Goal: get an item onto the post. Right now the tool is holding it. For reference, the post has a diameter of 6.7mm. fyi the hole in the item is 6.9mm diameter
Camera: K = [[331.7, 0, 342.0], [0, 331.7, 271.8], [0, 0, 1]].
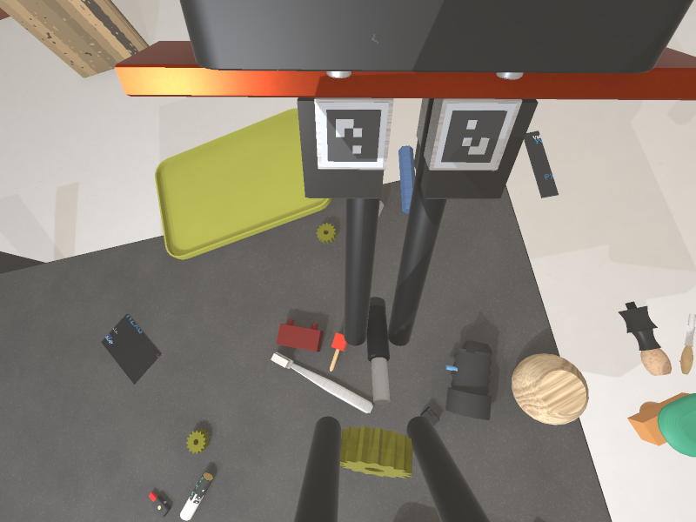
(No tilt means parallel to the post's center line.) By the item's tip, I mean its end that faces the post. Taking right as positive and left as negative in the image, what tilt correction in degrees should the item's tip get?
-8°
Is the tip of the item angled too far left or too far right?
Too far right
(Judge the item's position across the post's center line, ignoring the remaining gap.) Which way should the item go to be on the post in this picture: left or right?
right
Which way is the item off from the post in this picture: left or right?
left
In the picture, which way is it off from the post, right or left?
left
